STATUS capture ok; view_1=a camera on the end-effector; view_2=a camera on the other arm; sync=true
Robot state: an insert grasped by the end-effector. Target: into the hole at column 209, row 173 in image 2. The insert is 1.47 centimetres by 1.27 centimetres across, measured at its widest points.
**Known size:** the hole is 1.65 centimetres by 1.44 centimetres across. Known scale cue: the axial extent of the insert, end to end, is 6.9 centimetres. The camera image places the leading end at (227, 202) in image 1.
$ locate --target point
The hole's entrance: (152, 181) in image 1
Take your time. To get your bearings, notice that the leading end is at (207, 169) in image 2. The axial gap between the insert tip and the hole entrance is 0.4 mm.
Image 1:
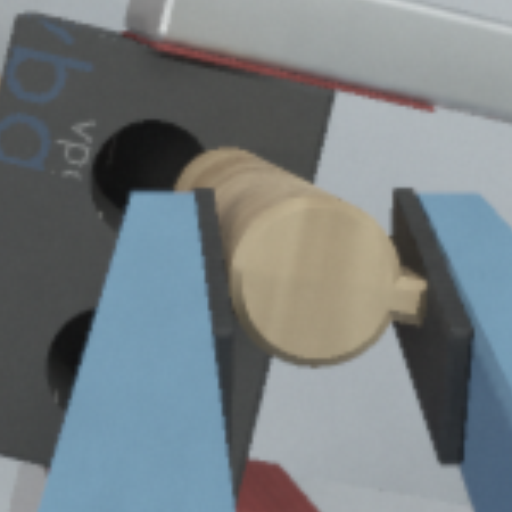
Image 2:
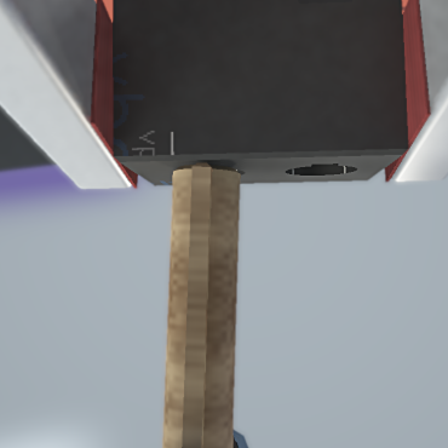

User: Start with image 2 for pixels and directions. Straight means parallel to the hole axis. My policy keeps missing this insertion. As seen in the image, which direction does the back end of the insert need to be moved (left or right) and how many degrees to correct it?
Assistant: Right, 3 degrees

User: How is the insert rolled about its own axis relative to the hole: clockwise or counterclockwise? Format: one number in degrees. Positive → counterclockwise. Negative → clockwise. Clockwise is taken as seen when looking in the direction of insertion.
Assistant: 2

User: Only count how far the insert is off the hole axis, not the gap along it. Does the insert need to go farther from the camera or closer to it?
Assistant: Farther from the camera, by 9.0 mm.

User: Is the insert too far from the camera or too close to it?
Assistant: Too close to the camera, by 9.0 mm.

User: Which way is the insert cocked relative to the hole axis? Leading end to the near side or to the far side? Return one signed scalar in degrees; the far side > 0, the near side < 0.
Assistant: 0
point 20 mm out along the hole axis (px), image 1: (157, 204)
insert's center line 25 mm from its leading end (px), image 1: (251, 223)
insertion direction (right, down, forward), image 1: [0.00, -0.03, 1.00]
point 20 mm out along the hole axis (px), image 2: (211, 273)
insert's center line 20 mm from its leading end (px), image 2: (203, 276)
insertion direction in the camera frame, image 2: [-0.02, -1.00, 0.08]
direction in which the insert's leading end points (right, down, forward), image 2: [0.03, -1.00, 0.09]
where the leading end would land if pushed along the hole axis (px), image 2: (207, 167)
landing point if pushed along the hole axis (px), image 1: (227, 201)

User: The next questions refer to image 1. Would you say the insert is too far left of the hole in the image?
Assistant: No

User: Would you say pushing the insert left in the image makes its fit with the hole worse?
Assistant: No
